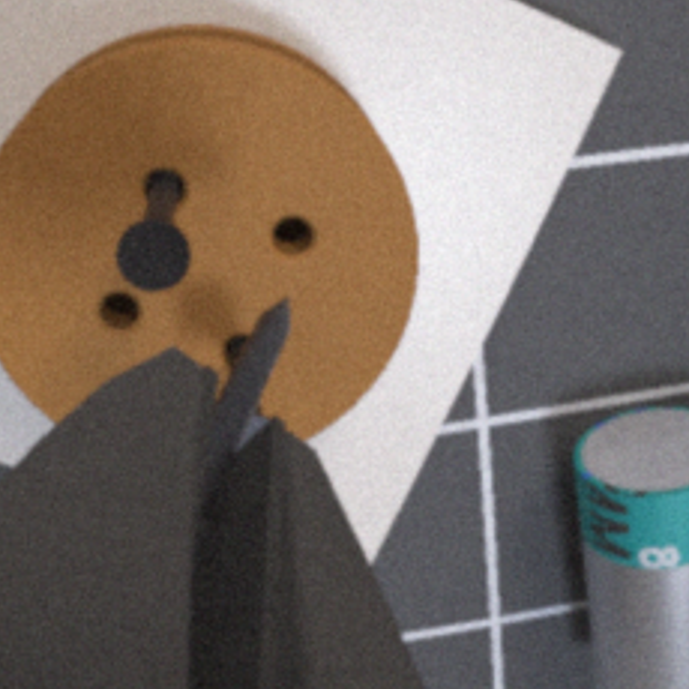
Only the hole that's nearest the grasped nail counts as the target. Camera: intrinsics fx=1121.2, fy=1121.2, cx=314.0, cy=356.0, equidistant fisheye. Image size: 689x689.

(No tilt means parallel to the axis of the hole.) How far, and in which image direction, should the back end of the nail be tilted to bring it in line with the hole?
19° to the right

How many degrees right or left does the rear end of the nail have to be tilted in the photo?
19° right.

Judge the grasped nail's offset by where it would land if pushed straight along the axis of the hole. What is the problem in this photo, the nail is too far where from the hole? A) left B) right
A

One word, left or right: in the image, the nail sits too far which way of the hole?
left

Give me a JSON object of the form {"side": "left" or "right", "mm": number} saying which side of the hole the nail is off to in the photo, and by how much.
{"side": "left", "mm": 2}

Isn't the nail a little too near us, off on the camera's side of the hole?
Yes

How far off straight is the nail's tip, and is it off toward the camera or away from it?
7°, toward the camera
